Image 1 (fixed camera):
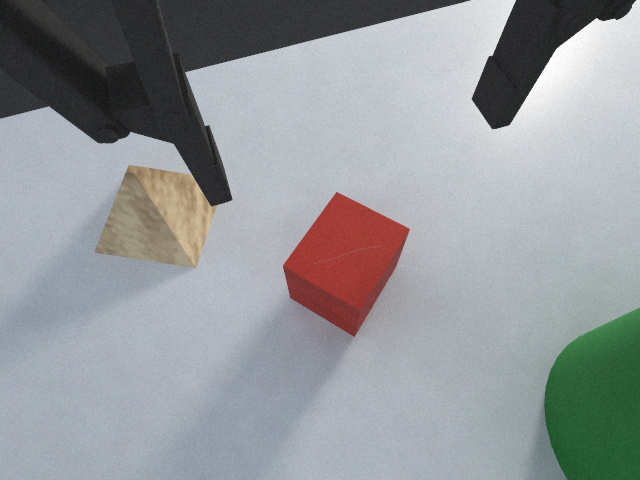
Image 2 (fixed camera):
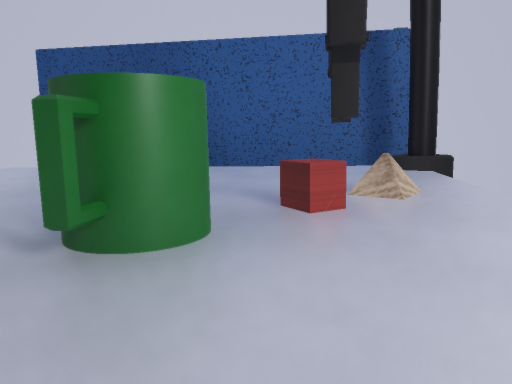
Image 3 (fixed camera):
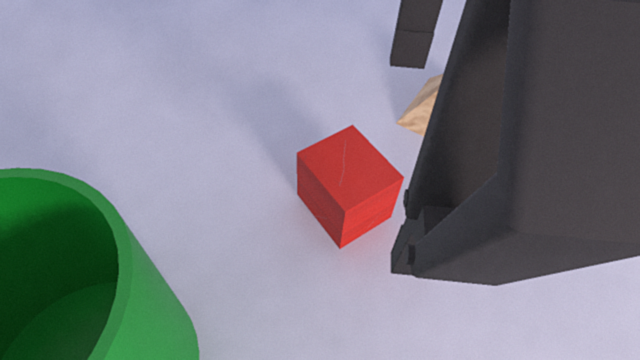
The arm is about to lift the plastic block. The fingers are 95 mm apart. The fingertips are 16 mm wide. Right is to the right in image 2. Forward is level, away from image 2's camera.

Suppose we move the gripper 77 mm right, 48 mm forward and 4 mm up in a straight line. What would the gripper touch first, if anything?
Nothing
